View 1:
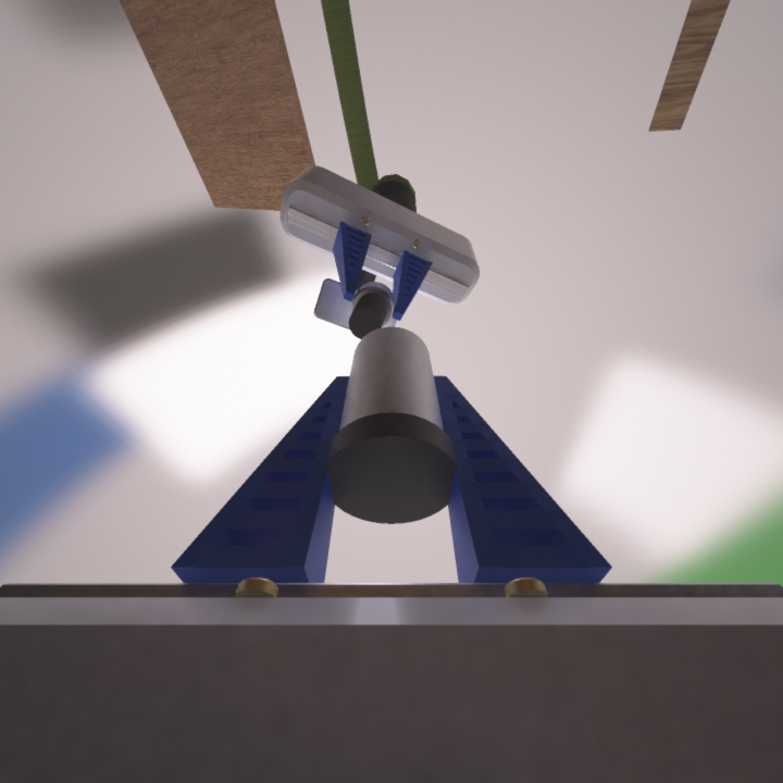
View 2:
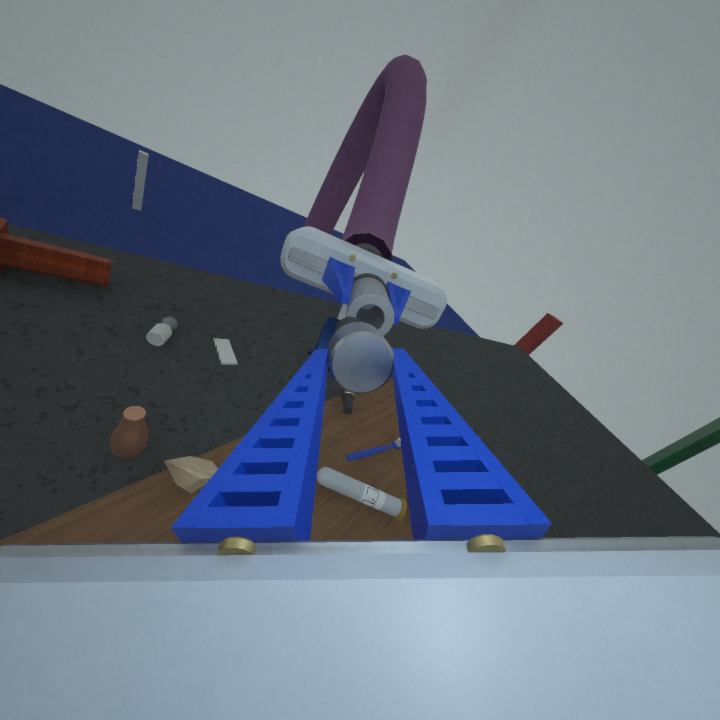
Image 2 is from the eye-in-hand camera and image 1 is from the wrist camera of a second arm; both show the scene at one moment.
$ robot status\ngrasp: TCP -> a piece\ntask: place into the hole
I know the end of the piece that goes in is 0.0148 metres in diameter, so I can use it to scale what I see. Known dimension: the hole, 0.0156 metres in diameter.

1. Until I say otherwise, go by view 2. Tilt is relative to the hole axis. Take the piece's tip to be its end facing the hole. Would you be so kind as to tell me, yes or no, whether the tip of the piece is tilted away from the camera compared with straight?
Yes
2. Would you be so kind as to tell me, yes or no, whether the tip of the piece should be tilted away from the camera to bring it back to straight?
No
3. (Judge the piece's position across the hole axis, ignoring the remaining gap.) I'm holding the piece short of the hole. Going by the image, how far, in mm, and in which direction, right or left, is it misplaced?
10 mm, left
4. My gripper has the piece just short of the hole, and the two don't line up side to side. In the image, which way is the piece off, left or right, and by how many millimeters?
Left, 10 mm
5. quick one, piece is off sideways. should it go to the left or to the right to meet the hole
to the right
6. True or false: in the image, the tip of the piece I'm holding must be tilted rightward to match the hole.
True
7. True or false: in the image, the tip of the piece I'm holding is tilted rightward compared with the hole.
False
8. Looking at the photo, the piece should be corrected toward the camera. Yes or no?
No
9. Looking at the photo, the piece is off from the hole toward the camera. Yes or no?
Yes
